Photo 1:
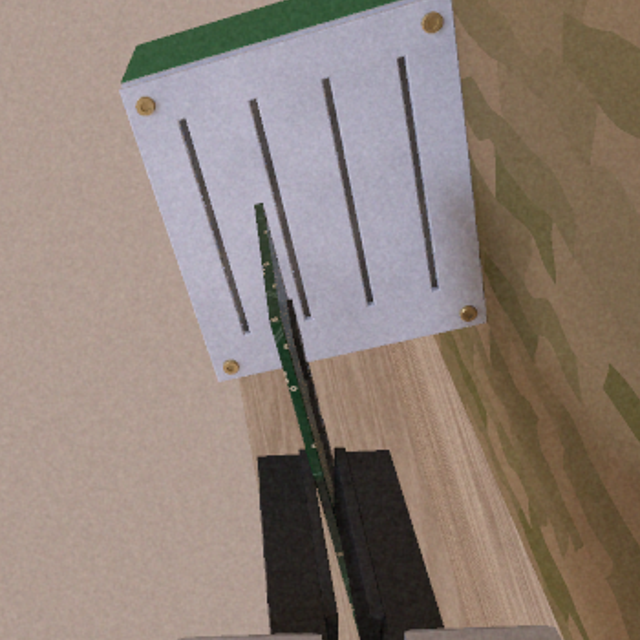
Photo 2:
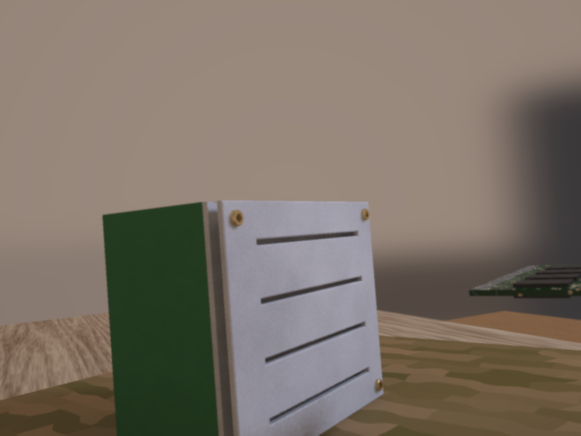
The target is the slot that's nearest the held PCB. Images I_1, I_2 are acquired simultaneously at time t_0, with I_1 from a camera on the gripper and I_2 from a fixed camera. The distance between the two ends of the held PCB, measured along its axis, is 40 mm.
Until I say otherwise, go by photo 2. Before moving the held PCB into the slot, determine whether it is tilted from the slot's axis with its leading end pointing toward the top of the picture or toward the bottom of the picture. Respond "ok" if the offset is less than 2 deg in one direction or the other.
ok
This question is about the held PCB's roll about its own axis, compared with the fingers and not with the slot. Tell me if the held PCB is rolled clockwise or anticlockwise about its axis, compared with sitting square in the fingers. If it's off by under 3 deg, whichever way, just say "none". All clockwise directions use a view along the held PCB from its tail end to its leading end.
anticlockwise
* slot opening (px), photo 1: [283, 219]
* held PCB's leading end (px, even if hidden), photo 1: [299, 356]
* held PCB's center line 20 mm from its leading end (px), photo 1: [311, 420]
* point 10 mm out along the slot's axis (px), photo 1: [286, 234]
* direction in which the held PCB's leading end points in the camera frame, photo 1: [0.02, -0.50, 0.87]
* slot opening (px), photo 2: [318, 288]
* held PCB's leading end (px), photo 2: [503, 278]
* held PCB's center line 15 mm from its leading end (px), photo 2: [556, 277]
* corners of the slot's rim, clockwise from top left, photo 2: [263, 298], [360, 276], [360, 281], [263, 304]
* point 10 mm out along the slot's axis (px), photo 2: [342, 288]
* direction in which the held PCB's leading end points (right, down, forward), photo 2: [-0.82, 0.08, 0.56]
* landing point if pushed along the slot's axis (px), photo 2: [318, 281]
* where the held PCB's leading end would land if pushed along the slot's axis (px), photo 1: [274, 220]
